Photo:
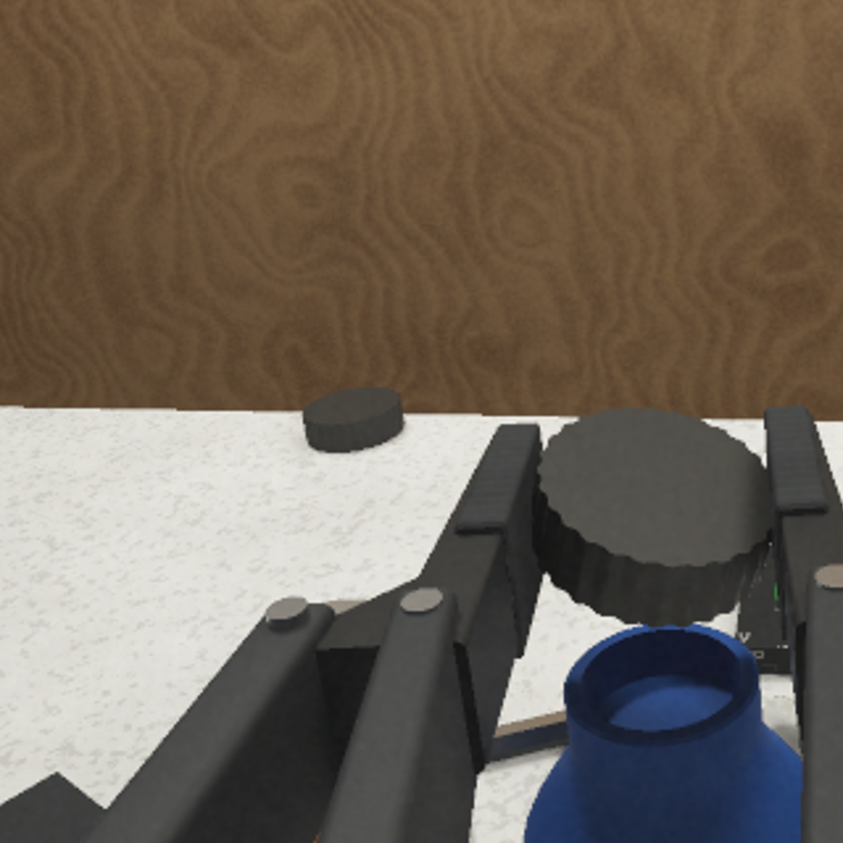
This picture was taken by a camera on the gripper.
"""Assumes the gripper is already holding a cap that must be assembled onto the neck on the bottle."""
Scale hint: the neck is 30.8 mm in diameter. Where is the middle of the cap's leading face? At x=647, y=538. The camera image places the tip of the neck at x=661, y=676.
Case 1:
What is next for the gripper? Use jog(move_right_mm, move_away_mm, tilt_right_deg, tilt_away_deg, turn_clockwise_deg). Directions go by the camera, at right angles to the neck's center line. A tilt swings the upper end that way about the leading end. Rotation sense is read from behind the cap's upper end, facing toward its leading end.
jog(0.1, 1.2, -14, 13, 0)
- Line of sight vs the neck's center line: 54°
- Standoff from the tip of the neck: 25 mm
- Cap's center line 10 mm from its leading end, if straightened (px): x=641, y=478
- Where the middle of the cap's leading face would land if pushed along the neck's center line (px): x=661, y=681
